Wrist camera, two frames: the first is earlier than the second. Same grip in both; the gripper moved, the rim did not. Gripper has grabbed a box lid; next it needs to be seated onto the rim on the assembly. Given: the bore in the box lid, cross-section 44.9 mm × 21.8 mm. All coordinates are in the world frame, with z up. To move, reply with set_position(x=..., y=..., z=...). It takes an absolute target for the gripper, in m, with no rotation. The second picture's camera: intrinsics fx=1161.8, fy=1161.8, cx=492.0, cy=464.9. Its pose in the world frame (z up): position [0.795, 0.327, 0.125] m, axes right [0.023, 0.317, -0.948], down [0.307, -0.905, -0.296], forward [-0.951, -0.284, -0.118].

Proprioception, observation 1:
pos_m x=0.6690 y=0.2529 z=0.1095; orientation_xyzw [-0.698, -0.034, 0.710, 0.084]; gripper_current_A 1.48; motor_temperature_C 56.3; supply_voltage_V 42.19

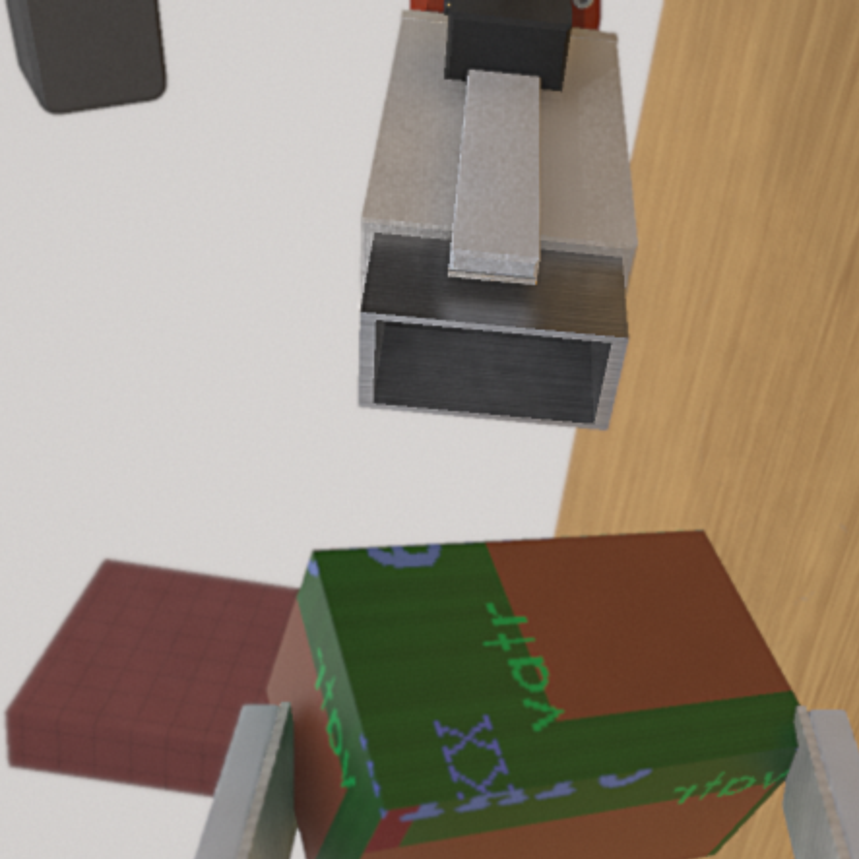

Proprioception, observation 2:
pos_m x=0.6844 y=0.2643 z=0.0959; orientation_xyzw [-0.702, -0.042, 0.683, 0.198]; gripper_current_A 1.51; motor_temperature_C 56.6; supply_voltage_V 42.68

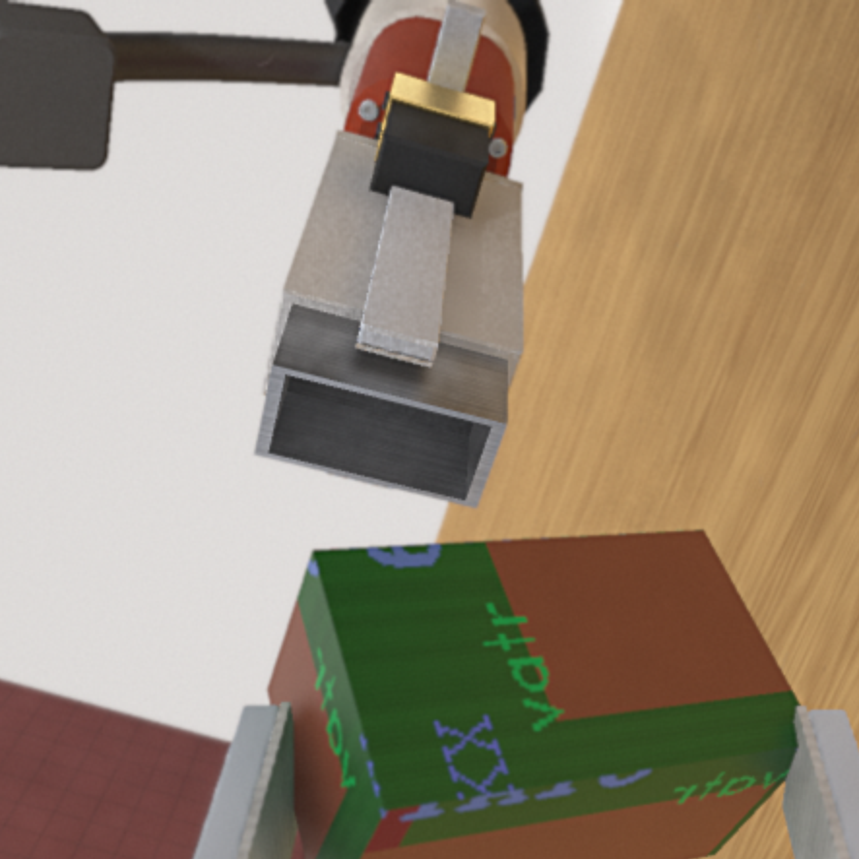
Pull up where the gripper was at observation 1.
x=0.6690 y=0.2529 z=0.1095

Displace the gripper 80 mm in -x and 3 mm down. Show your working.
Now at x=0.6844 y=0.2643 z=0.0959
Move by x=-0.0800 y=0.0000 z=-0.0030
x: 0.6844 - 0.0800 = 0.6044
y: 0.2643 + 0.0000 = 0.2643
z: 0.0959 - 0.0030 = 0.0929
So: set_position(x=0.6044, y=0.2643, z=0.0929)
